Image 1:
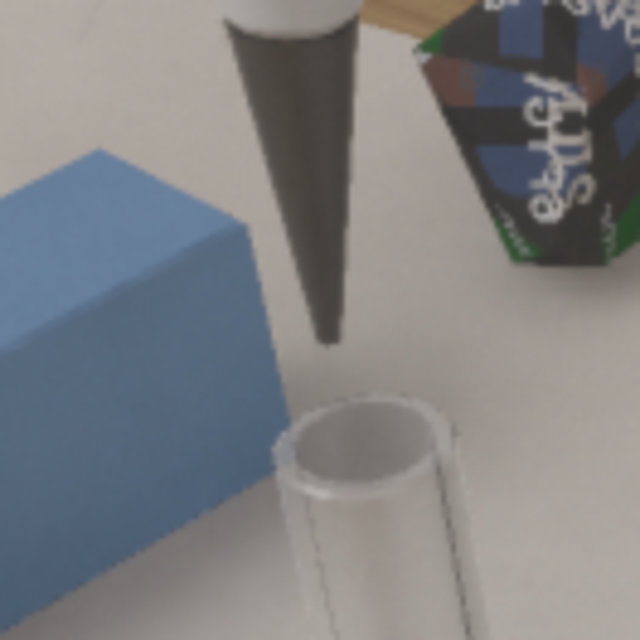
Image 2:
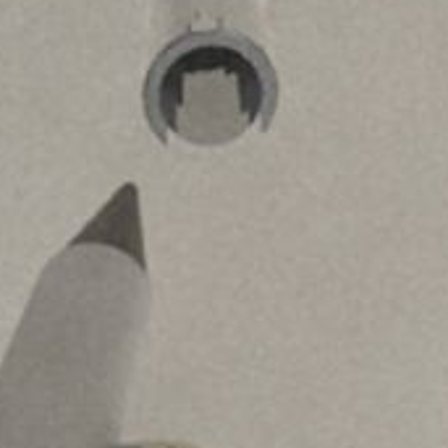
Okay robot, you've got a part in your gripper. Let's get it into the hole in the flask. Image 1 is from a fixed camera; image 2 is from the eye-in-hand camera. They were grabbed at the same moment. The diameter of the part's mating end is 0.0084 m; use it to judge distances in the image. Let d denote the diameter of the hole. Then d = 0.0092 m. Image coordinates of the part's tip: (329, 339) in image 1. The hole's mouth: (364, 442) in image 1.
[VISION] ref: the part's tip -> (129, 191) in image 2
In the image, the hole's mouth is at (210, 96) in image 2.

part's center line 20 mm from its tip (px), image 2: (100, 278)
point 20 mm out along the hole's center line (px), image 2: (216, 177)
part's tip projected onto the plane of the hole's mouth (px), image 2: (129, 186)
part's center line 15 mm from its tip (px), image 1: (305, 132)
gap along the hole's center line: 1.3 mm
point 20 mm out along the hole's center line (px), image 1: (310, 171)
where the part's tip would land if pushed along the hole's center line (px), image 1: (332, 355)
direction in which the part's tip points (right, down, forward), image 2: [0.18, -0.50, 0.85]
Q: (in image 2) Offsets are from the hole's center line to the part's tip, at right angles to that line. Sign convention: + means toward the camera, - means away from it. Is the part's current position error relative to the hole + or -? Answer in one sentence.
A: The error is -.
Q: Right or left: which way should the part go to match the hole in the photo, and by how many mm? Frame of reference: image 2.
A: Right, 7.2 mm
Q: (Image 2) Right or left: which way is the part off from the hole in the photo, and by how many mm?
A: Left, 7.2 mm
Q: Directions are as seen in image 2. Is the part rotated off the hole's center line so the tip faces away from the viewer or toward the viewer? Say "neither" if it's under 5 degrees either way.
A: neither
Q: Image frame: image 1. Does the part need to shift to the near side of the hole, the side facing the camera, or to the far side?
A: near
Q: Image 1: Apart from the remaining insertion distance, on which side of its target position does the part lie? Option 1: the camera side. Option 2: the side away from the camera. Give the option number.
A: 2
